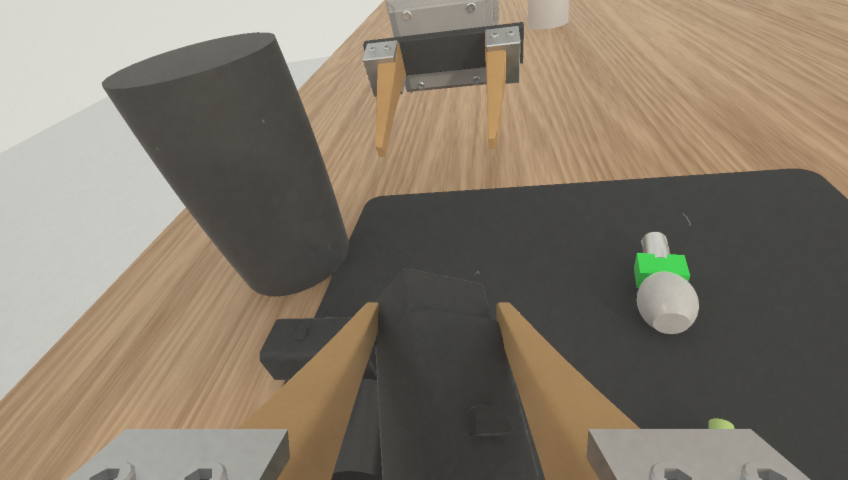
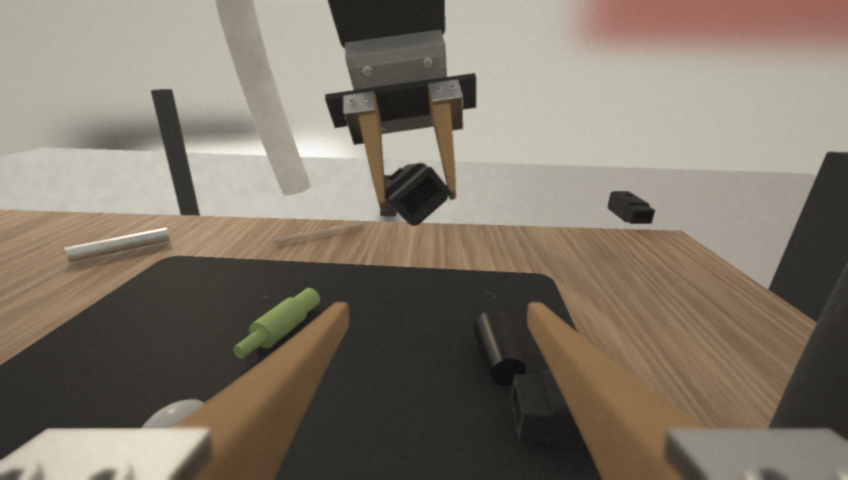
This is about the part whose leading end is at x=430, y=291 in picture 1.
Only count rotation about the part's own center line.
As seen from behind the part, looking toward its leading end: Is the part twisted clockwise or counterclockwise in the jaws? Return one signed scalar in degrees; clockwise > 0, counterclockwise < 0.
31
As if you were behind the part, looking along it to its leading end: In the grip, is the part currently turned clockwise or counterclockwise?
Clockwise
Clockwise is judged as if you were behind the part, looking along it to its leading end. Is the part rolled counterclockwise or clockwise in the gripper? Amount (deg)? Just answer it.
31° clockwise
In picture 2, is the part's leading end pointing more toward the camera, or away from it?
Toward
